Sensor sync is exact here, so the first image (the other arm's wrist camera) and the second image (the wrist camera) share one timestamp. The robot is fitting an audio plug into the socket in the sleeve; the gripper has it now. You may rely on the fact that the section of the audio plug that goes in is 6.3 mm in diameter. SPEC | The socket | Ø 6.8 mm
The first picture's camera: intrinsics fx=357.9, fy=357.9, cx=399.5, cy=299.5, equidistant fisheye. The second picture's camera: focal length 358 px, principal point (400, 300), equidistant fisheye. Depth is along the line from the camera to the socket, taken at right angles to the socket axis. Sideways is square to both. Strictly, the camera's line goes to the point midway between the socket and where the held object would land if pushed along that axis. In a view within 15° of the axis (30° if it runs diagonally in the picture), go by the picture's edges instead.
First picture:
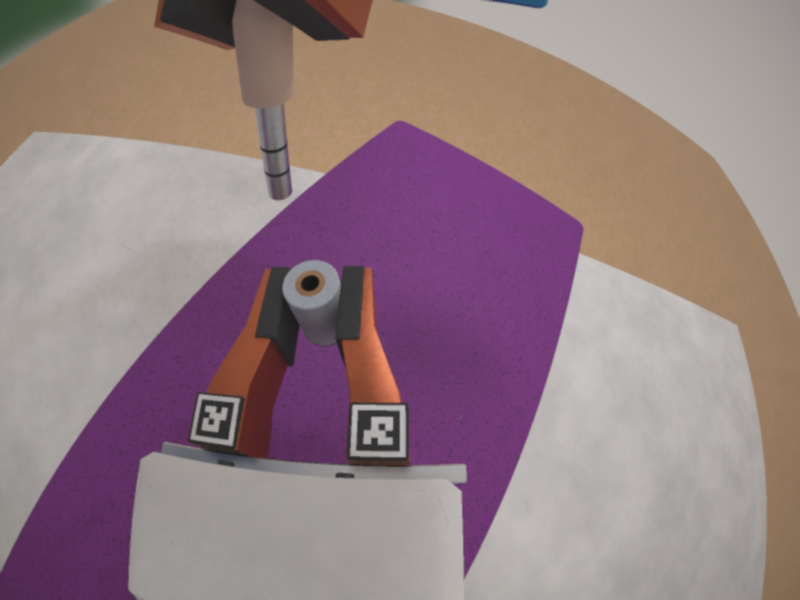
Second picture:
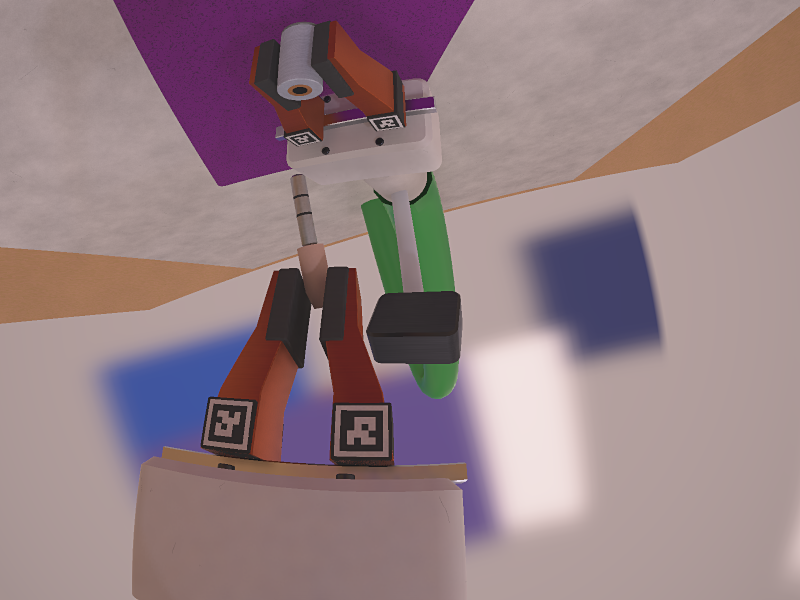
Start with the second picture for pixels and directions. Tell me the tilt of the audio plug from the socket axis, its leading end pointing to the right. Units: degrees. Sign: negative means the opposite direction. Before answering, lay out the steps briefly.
Leading end at (297, 175)
50 mm back along its center line: (320, 295)
If it were straight, that would be at (302, 298)
The difference has a component of 18.2 px to the right
At about 2.49 px/mm, that's 18.2 / 2.49 = 7.3 mm
Its rear end leans asin(7.3 / 50) = 8° that way, so its leading end points to the left
So: -8
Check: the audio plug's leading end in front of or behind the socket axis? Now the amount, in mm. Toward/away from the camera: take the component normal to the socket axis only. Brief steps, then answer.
The second picture: leading end at (297, 175), socket at (299, 90)
The first picture: leading end at (280, 194), socket at (310, 283)
Let g be the gap along the axis, d the offset away from the second picture's camera, and s the offset to the right in the second picture
s ≈ -0.6 mm
In the second picture it looks 34.9 mm out along the axis: 0.87 g + 0.49 d = 34.9
In the first picture it looks 0.8 mm across the axis (right is positive): -0.82 d + 0.58 s = 0.8
Solving: g = 40.9 mm, d = -1.4 mm
So: 1.4 mm in front
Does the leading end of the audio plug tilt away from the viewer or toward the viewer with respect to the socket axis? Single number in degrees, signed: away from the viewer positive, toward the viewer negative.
2
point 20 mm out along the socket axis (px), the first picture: (296, 247)
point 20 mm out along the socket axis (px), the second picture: (298, 130)
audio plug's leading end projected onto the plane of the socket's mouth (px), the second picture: (298, 89)
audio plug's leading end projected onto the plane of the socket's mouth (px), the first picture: (311, 279)
